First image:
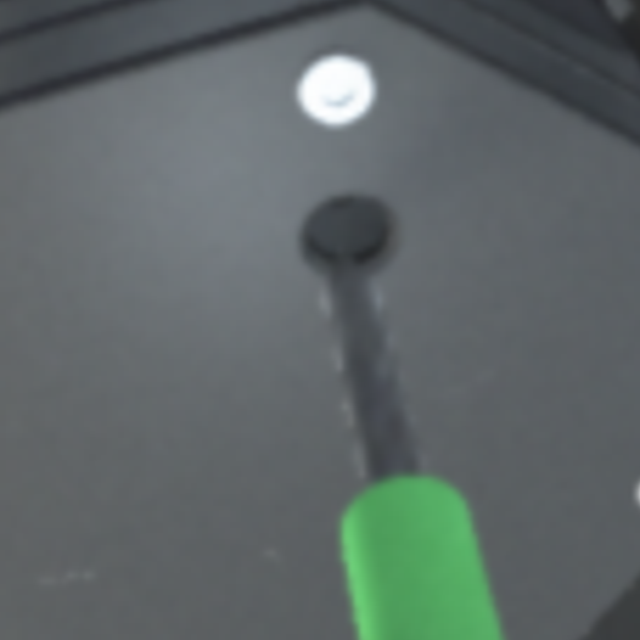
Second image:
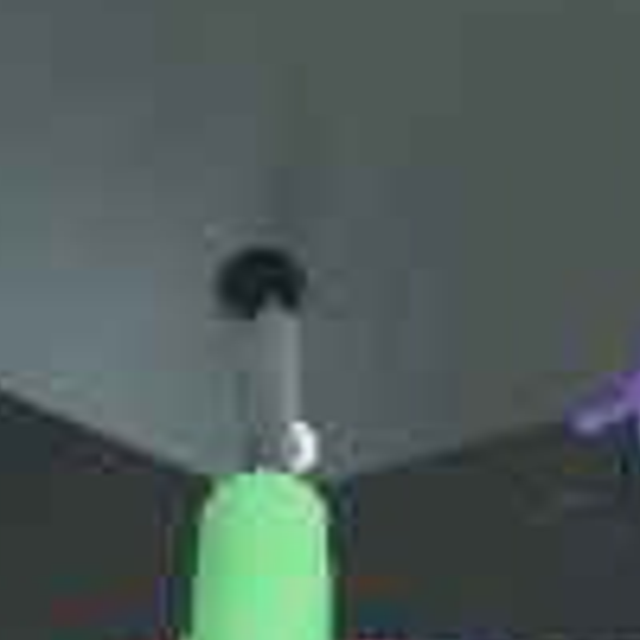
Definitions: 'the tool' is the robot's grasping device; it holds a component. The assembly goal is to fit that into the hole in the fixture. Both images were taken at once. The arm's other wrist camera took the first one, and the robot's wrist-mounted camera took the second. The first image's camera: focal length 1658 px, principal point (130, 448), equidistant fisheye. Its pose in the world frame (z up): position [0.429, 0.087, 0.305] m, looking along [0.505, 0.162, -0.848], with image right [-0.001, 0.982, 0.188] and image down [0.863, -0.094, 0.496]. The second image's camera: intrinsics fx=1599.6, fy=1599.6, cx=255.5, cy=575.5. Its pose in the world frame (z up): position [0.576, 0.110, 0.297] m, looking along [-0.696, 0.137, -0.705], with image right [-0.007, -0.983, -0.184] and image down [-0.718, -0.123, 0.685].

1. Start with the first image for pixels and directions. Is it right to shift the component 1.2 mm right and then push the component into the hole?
Yes. It's already straight, so go ahead.

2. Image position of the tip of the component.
(339, 249)

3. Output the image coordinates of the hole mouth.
(350, 238)

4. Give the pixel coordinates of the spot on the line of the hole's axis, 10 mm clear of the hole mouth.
(363, 298)

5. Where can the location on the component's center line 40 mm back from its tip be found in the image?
(408, 540)

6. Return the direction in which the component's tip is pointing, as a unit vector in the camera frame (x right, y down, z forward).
[-0.03, -0.63, 0.78]

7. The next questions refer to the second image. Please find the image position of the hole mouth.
(260, 293)

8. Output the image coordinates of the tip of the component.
(273, 301)

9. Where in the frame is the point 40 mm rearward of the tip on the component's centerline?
(264, 536)

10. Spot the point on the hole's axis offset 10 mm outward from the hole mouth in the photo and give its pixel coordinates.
(259, 341)

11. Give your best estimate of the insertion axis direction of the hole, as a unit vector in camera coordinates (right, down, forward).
[0.01, -0.58, 0.82]

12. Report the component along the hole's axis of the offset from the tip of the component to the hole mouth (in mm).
1.8 mm

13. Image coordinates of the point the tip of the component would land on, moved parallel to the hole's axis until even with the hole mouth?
(272, 292)

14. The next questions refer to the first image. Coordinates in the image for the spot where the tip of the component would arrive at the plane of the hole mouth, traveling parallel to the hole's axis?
(337, 239)

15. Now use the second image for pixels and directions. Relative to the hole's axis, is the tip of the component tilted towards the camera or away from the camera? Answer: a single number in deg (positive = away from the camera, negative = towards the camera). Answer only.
0

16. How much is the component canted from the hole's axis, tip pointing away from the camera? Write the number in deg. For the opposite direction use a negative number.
0
